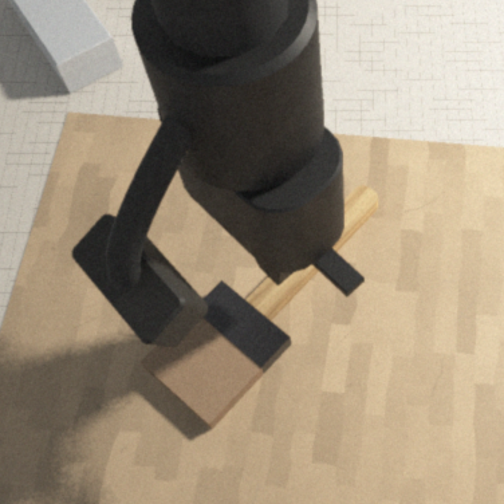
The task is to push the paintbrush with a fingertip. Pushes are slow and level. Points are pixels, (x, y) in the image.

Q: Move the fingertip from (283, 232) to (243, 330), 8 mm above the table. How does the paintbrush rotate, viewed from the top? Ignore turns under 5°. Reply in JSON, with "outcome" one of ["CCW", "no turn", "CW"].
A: {"outcome": "no turn"}
